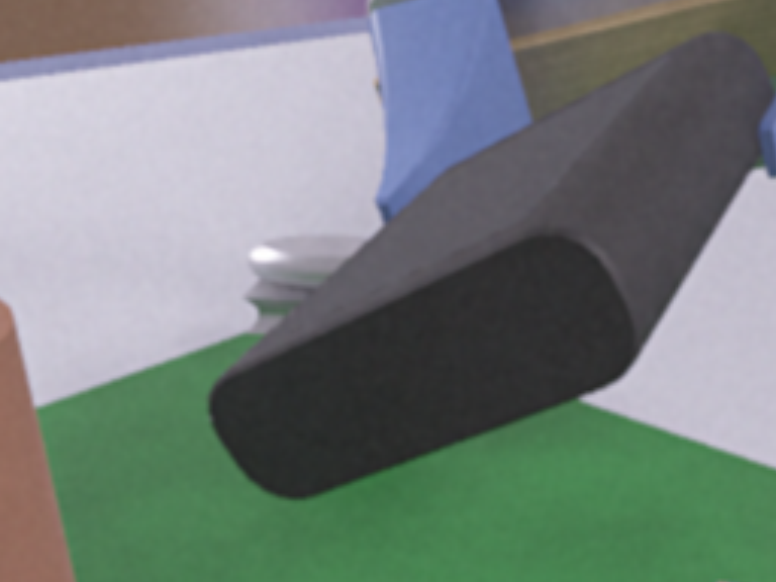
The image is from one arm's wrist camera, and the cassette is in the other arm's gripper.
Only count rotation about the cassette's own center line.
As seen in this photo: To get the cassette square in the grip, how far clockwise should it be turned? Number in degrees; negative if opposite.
14
